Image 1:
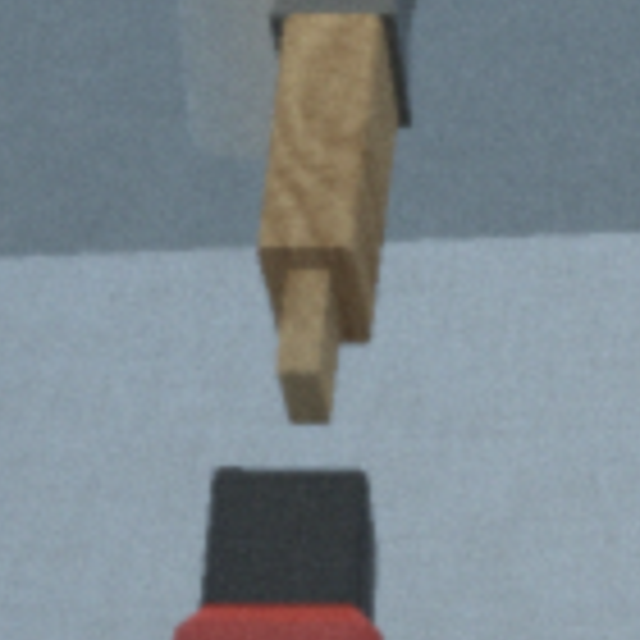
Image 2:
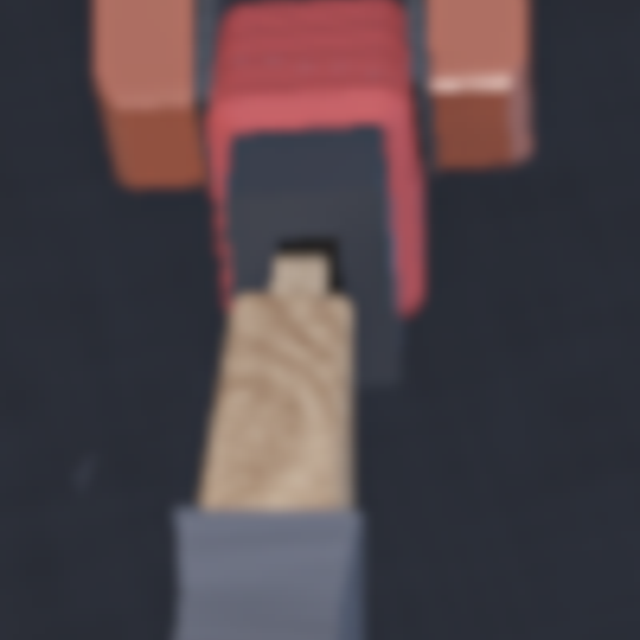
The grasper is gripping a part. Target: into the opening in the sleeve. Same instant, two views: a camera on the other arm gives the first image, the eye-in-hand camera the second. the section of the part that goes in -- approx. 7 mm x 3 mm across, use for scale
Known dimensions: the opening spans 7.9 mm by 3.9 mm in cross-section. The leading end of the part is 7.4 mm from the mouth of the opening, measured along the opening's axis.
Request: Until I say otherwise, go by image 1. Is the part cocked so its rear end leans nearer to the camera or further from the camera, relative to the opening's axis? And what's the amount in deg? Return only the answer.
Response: 4 deg further
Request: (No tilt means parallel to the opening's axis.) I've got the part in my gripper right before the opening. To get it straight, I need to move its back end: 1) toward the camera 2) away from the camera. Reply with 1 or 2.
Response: 1
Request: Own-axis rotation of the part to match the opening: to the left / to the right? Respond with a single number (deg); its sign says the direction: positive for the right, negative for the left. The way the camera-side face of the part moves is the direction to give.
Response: 4
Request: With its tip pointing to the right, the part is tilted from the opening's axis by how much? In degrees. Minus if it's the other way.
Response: -2
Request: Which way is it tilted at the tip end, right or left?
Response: left
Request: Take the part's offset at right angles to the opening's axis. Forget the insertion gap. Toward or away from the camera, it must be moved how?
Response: Away from the camera
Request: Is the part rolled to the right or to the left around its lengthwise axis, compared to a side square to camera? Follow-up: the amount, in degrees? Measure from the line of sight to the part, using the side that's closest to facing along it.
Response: 12 deg left
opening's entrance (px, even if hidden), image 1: (297, 515)
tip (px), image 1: (303, 399)
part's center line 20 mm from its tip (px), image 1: (330, 176)
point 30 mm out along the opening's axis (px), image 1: (323, 161)
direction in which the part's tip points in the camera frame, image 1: [-0.04, 0.81, -0.59]
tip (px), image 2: (302, 303)
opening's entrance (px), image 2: (312, 292)
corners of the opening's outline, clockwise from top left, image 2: (276, 239), (337, 235), (347, 343), (287, 347)
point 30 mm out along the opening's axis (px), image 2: (298, 545)
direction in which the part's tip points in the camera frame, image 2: [0.00, -0.53, 0.85]
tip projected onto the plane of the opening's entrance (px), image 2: (305, 247)
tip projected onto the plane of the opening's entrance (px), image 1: (296, 494)
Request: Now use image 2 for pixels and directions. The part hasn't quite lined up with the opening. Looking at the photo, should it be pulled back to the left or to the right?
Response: It should be pulled back to the right.
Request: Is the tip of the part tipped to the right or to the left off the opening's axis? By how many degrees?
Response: 1 deg right
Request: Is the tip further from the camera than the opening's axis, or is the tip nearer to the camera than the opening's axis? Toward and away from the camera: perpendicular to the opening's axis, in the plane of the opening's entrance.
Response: nearer
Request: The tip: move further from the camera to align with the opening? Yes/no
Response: yes
